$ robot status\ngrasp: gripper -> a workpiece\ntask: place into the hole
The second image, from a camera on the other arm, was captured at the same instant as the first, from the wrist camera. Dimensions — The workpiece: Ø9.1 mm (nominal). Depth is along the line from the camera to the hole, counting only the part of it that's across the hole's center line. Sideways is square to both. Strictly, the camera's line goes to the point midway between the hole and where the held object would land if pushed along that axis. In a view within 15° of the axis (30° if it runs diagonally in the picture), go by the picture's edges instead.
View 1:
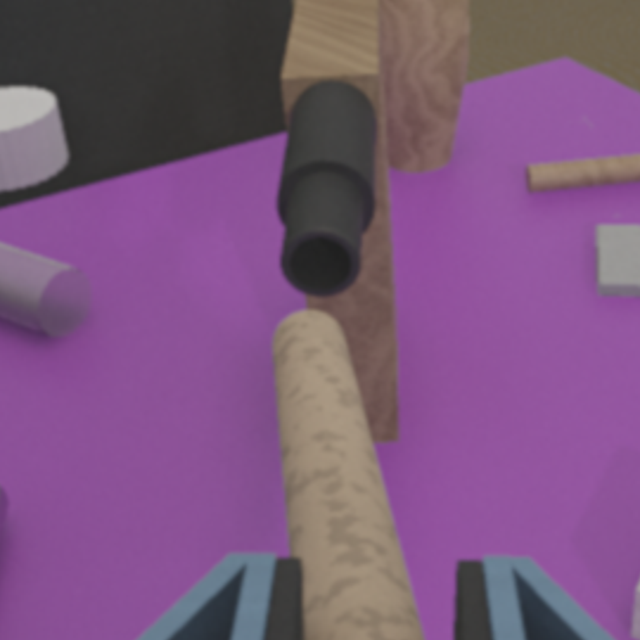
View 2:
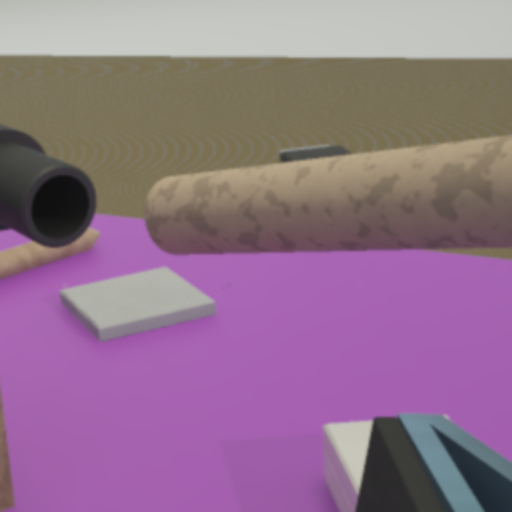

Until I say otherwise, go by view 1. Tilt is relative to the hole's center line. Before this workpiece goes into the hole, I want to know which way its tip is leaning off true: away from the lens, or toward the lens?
Away from the lens
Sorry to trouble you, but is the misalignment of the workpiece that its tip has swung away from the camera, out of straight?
Yes
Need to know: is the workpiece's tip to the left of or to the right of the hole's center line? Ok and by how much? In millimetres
0.7 mm left
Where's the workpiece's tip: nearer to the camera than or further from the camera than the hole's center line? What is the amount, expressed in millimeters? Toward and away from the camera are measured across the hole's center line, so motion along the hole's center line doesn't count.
5.1 mm nearer
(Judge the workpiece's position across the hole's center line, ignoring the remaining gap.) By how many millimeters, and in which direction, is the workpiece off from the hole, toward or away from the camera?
5.1 mm toward the camera
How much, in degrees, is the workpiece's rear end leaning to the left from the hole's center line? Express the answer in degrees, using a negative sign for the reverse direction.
-5
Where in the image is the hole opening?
[320, 264]
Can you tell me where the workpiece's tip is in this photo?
[308, 341]
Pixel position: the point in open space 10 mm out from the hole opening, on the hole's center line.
[317, 301]
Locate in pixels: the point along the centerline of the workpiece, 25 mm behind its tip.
[322, 425]
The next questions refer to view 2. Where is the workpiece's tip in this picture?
[168, 216]
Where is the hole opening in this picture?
[60, 206]
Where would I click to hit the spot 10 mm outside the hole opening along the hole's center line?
[97, 223]
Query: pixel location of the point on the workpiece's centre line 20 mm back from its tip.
[296, 206]
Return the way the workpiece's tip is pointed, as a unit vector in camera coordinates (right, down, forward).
[-0.51, 0.10, 0.86]
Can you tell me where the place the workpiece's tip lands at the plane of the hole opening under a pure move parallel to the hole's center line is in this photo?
[57, 171]
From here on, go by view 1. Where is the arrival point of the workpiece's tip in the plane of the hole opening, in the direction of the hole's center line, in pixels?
[318, 233]
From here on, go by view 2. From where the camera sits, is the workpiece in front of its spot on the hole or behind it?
in front
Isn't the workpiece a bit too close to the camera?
Yes
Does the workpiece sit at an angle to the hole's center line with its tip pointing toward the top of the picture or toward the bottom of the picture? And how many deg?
17° down
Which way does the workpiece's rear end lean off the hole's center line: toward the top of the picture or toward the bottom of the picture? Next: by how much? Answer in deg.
17° up
